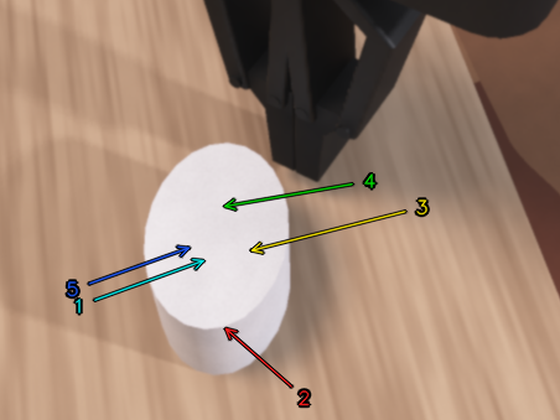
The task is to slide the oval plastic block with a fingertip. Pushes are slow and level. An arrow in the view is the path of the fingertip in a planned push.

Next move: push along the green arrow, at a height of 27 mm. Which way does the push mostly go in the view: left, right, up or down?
left

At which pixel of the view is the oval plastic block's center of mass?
(221, 257)

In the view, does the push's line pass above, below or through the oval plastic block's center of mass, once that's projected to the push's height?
Above it

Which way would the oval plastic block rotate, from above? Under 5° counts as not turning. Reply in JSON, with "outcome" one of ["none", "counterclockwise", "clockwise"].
{"outcome": "counterclockwise"}
